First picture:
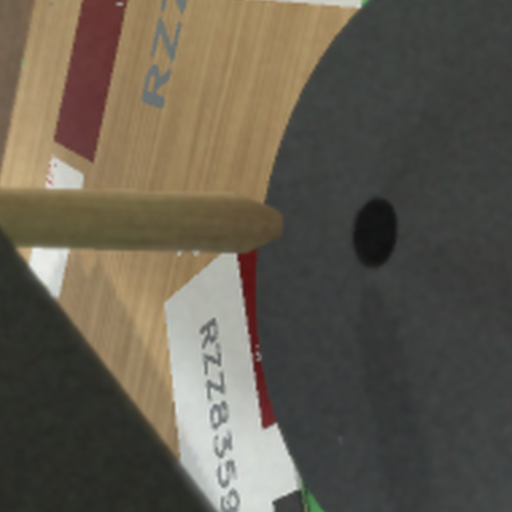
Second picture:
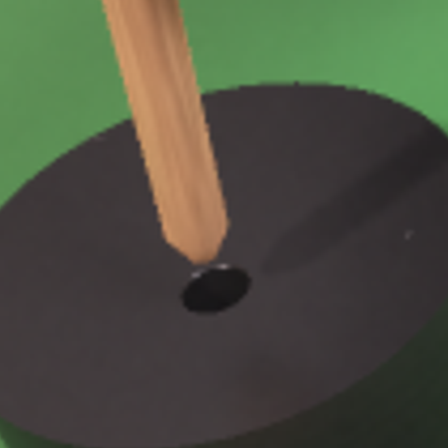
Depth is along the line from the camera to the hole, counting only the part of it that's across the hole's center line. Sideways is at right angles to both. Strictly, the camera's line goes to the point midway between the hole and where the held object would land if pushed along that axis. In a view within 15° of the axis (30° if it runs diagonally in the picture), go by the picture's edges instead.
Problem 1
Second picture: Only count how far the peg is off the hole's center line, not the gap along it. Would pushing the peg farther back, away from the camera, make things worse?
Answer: No

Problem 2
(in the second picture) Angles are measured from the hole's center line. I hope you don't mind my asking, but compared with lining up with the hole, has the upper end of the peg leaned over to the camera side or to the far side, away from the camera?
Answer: Camera side

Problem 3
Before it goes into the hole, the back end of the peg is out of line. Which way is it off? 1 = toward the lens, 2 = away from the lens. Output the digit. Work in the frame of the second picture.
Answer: 1

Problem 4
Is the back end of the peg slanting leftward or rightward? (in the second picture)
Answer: It slants rightward.

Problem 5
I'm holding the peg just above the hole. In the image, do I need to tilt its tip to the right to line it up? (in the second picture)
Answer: Yes
